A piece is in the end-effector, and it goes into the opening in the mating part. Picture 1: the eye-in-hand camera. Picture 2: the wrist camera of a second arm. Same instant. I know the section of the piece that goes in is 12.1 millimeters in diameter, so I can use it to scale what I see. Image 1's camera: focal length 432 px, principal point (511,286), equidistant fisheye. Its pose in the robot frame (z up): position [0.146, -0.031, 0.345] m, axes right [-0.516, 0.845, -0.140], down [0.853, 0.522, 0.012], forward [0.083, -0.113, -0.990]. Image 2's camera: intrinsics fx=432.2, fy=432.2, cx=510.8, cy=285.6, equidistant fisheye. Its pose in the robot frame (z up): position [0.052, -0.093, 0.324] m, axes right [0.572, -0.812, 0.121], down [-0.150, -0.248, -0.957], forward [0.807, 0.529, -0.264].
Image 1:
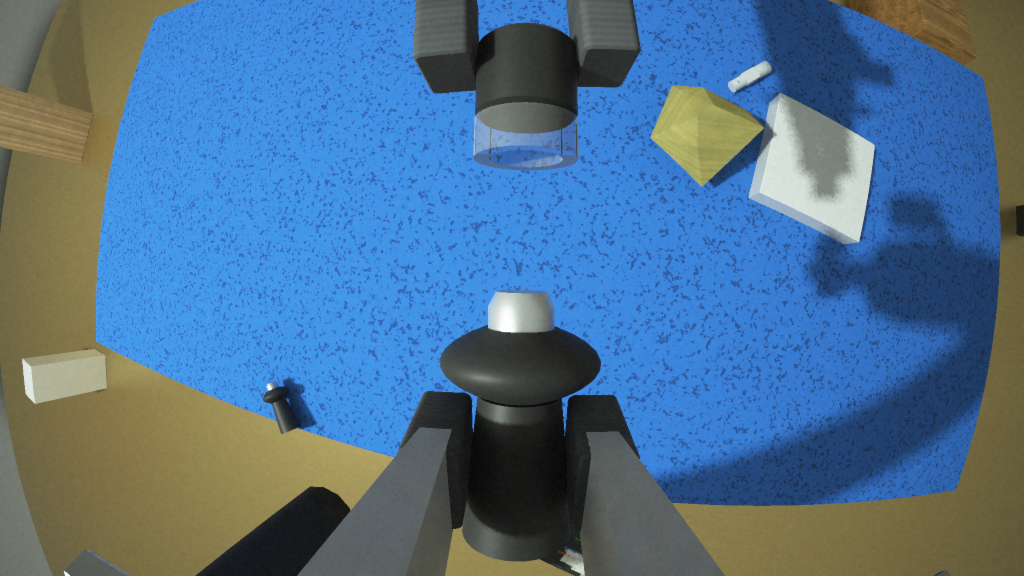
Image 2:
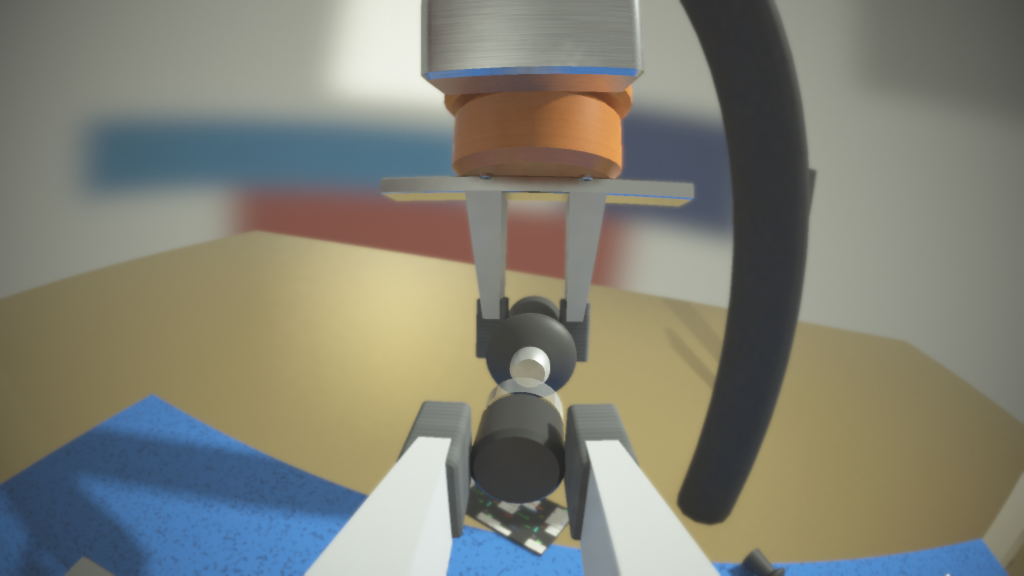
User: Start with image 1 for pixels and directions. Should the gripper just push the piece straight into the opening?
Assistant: Yes. It's lined up and straight, so push it straight in.
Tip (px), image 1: (521,291)
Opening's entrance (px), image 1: (525,159)
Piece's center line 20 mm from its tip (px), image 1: (519,398)
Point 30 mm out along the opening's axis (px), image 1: (523,324)
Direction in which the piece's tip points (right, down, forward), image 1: [0.02, -1.00, -0.05]
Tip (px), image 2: (529,373)
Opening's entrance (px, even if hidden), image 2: (523,412)
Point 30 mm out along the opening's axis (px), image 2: (528,364)
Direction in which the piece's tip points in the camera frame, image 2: [-0.08, 0.22, -0.97]
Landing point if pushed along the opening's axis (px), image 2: (524,413)
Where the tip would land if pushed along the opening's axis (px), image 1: (523,159)
